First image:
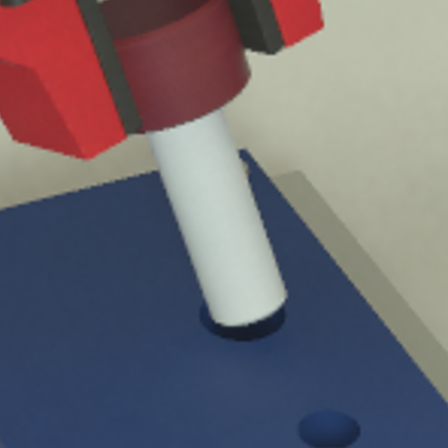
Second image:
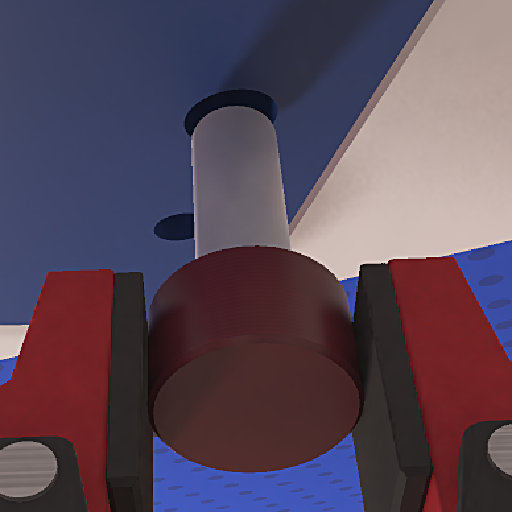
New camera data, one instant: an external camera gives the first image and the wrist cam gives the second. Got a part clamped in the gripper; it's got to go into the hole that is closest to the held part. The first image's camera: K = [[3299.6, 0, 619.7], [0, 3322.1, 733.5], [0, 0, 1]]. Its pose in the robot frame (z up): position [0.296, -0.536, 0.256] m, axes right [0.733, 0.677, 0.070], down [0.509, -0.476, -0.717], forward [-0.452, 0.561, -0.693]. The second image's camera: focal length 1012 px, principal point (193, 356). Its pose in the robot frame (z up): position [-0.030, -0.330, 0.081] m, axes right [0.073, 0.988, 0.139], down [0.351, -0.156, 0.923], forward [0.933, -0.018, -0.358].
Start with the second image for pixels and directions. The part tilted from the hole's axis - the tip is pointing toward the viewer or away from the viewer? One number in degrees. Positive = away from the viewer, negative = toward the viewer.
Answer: 21.4
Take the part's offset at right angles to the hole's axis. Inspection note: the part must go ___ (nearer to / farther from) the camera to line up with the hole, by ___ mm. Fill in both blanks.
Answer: Nearer to, 1.4 mm
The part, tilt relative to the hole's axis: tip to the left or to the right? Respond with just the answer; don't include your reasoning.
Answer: right
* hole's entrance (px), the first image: (242, 314)
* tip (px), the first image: (250, 308)
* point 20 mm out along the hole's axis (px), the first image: (240, 171)
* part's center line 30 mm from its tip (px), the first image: (167, 72)
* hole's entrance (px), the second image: (230, 118)
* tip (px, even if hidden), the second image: (233, 138)
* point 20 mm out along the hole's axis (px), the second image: (261, 286)
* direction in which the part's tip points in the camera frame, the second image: [-0.02, -0.74, 0.67]
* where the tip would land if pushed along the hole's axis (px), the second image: (231, 126)
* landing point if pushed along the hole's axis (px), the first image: (250, 320)
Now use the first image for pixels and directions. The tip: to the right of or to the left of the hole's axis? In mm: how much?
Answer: right, 1.0 mm
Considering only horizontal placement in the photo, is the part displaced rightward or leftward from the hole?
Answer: It's displaced rightward.
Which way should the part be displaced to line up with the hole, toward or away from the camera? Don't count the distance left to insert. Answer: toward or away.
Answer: away
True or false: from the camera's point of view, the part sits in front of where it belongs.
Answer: True
